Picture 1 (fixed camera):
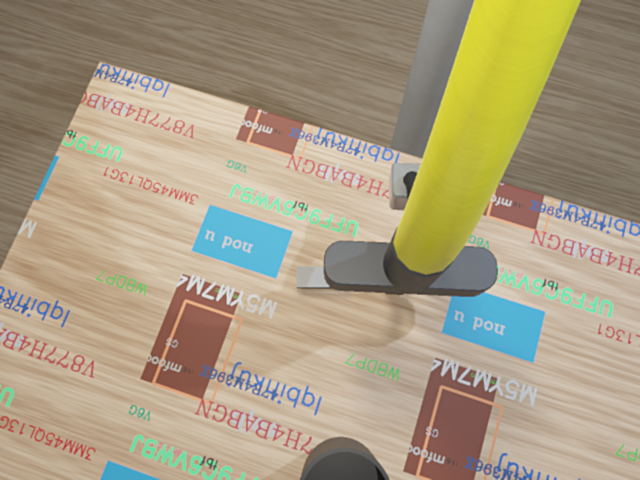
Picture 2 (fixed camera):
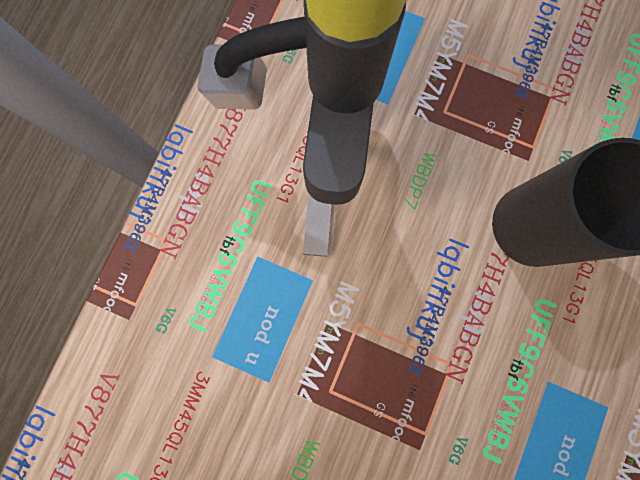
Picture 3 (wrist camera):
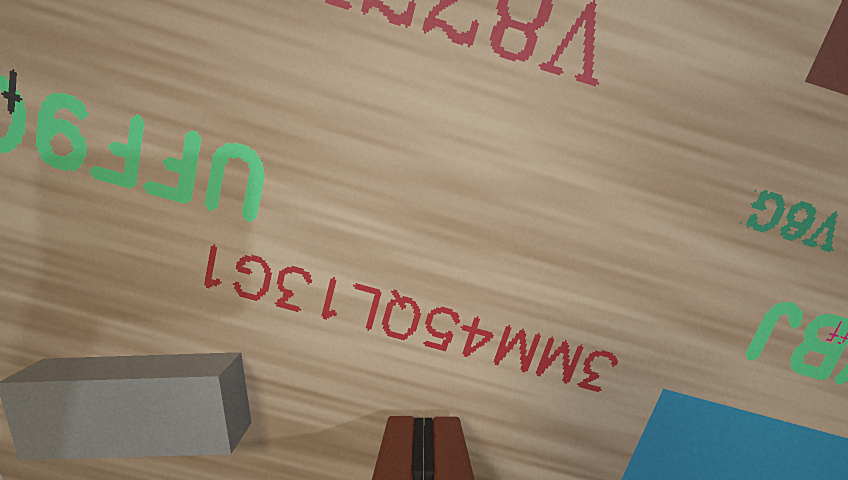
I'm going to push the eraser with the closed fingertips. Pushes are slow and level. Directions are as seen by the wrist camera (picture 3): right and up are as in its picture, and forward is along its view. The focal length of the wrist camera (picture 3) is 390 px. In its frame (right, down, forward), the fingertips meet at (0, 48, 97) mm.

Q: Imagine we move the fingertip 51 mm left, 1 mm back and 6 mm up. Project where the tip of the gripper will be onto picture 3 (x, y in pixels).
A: (218, 409)

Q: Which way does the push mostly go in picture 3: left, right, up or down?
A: left

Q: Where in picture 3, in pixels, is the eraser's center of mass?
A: (133, 404)

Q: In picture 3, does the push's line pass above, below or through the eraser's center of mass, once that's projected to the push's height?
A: Through it

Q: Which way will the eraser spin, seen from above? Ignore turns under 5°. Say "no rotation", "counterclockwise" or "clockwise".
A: no rotation
